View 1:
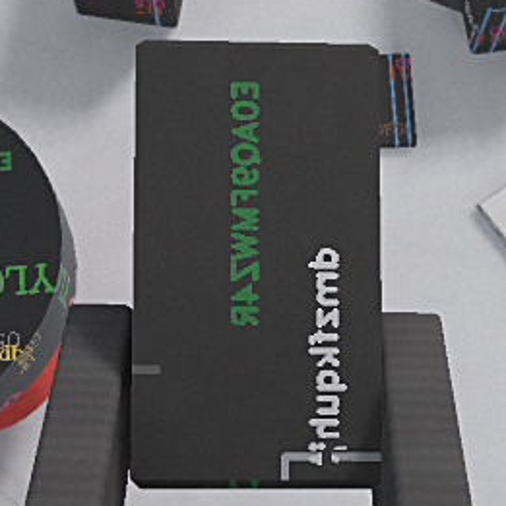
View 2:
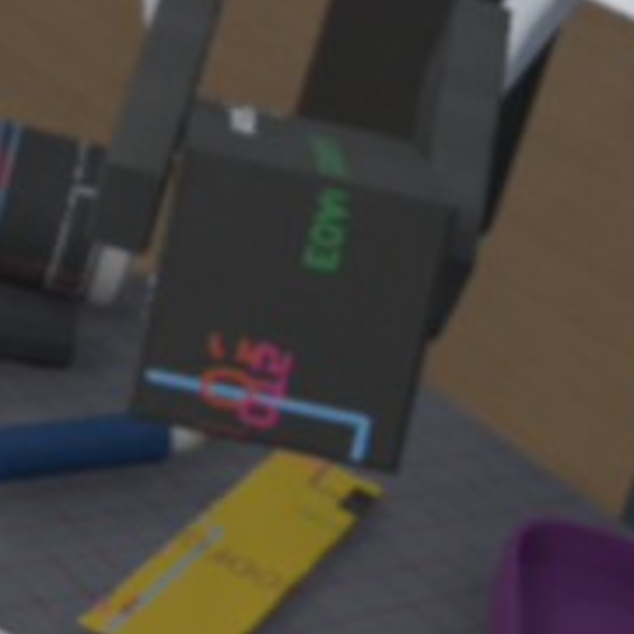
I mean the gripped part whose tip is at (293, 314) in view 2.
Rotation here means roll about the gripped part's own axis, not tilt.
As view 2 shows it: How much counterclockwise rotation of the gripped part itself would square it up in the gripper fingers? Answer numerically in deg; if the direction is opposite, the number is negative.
-4

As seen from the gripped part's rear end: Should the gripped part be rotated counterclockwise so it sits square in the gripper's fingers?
yes
